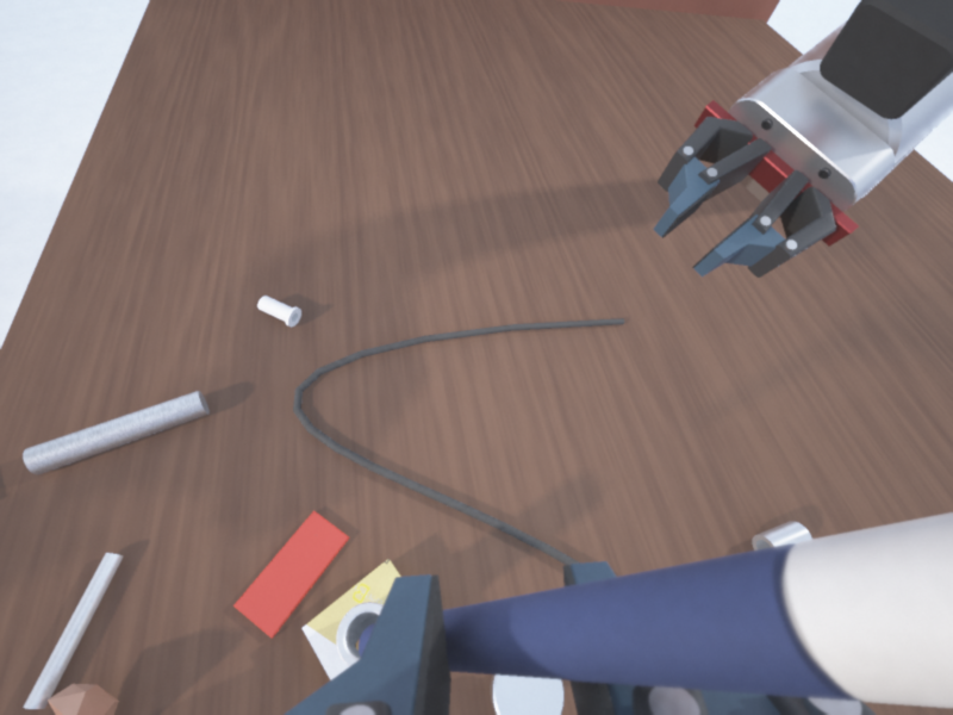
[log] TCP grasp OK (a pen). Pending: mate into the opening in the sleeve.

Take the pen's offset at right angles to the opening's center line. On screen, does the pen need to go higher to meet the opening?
Yes
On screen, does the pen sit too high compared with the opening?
No
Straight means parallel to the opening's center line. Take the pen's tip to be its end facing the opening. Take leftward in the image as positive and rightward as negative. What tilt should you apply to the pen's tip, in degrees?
-18.6°
